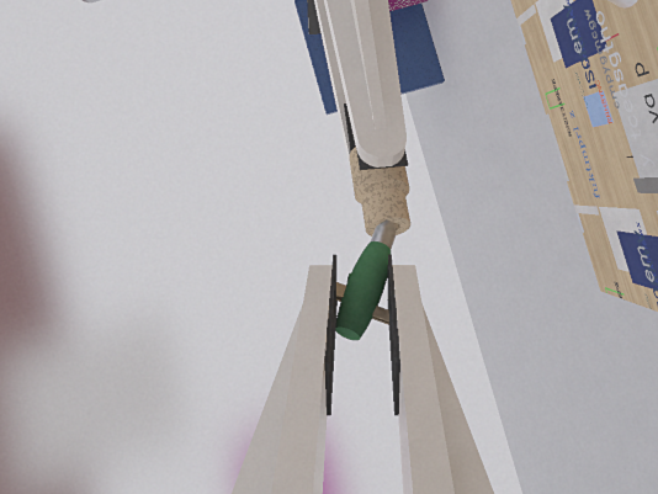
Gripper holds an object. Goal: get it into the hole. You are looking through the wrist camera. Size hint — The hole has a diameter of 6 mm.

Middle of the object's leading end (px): [388, 223]
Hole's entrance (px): [388, 227]
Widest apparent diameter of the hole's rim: 24 px
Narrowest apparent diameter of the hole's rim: 10 px
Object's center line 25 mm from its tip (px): [354, 316]
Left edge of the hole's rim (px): [376, 229]
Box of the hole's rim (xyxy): [376, 222, 399, 232]
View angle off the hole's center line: 66°
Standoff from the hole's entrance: 2 mm
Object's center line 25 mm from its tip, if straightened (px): [406, 326]
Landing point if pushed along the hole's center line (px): [387, 214]
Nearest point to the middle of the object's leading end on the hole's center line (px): [389, 236]
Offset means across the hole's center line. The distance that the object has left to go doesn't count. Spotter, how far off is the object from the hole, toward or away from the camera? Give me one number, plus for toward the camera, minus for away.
+8 mm
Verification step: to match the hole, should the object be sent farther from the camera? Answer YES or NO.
YES
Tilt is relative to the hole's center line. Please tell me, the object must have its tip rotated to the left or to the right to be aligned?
To the left.
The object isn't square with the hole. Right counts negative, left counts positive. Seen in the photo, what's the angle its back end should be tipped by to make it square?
-26°
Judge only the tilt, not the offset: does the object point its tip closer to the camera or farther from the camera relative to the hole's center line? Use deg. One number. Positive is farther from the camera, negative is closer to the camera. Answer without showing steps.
10
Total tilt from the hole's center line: 28°
